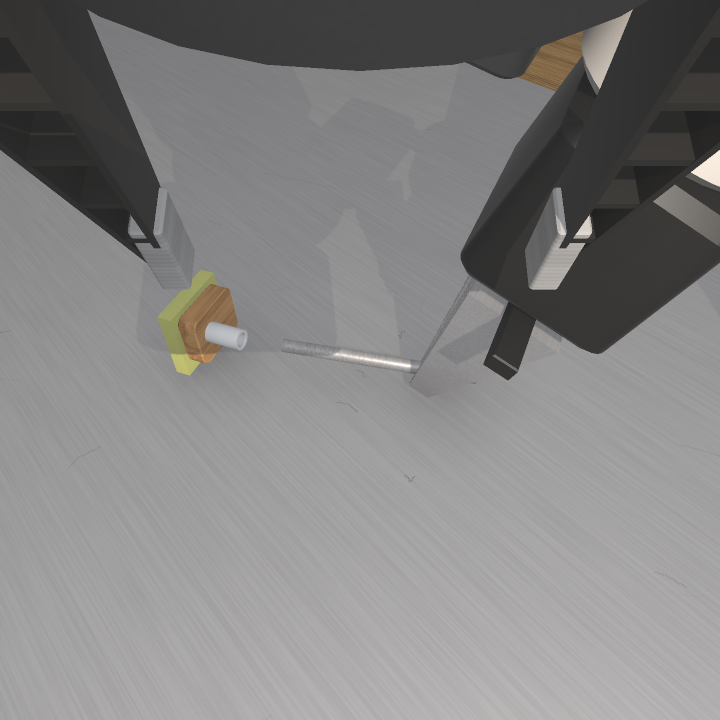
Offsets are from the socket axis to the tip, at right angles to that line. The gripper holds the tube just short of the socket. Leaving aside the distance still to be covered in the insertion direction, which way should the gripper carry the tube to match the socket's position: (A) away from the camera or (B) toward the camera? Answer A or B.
B
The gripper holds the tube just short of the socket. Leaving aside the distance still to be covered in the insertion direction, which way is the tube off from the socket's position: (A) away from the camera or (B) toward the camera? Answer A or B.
A
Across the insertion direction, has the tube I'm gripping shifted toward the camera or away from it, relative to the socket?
It has shifted away from the camera.
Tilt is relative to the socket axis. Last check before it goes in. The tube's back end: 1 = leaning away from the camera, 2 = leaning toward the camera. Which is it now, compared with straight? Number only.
1
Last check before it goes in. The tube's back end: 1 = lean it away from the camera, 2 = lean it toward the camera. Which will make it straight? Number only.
2
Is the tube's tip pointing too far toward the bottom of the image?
Yes
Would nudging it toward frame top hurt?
Yes
